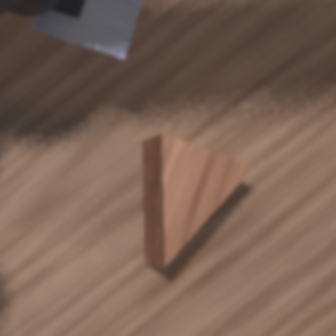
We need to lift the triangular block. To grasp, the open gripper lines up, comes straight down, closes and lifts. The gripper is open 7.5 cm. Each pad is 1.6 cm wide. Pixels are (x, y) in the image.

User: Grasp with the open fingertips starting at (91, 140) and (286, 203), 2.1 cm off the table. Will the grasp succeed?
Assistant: Yes.
